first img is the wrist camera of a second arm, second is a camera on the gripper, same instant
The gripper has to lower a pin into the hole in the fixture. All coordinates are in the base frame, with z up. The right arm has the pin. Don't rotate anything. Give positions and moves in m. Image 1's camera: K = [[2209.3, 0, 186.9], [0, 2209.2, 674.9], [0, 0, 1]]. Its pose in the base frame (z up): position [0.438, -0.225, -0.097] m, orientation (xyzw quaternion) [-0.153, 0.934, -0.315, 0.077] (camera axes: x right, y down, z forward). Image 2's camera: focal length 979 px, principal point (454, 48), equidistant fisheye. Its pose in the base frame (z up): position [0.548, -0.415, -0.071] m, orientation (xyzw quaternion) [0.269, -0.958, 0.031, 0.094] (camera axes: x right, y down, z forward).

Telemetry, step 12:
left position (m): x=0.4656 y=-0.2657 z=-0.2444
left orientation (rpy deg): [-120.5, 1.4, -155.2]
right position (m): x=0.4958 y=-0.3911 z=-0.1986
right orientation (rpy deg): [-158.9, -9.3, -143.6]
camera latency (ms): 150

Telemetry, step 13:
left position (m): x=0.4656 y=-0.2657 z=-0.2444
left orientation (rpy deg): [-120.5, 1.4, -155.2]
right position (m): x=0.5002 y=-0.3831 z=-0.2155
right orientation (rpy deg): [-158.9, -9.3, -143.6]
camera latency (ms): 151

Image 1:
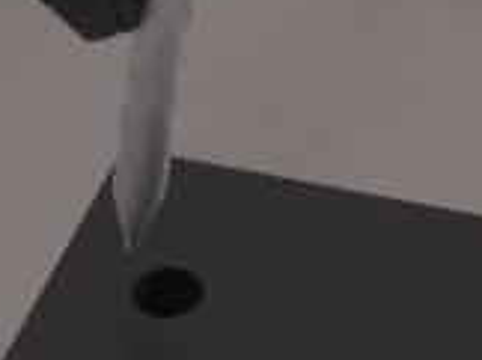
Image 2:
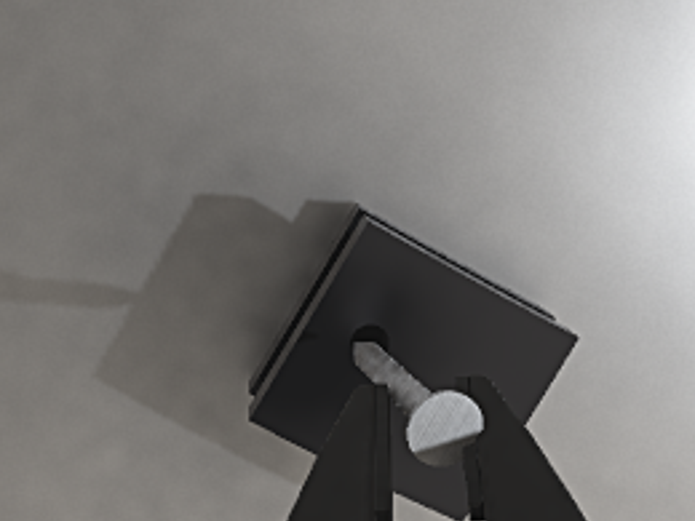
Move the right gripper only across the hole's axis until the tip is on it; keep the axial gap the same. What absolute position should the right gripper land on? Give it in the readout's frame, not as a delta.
x=0.4968 y=-0.3835 z=-0.2155
